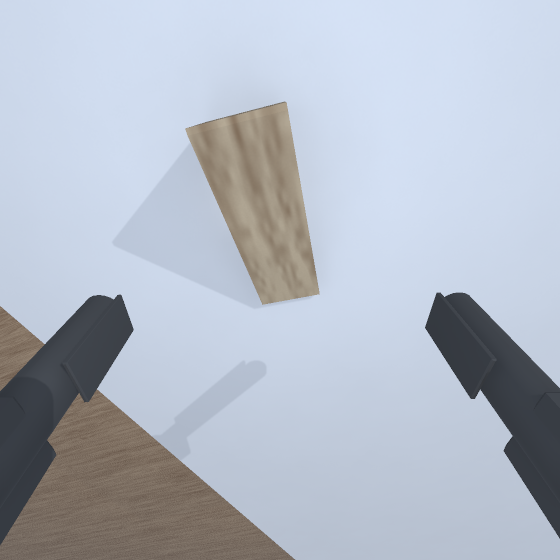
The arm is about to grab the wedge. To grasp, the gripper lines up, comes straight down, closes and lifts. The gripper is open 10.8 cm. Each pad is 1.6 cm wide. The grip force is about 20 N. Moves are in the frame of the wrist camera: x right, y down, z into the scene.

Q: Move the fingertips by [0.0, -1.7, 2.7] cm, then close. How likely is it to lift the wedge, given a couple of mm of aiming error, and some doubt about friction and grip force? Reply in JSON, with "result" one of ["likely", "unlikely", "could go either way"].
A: {"result": "unlikely"}

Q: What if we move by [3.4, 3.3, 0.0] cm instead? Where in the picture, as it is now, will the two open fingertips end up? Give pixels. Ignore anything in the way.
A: [224, 404] and [525, 401]
